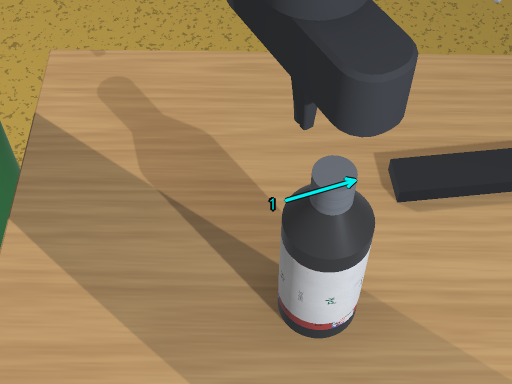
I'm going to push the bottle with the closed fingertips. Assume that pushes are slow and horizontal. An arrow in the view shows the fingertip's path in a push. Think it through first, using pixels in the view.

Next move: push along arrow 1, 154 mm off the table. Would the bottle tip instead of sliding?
Center of mass: (323, 256)
Path: (286, 200) to (354, 180)
The push is 154 mm up, and the edge of the base is 31 mm past the center of mass.
Tipping takes table friction over about 0.2, and most tables have more.
Answer: Yes.
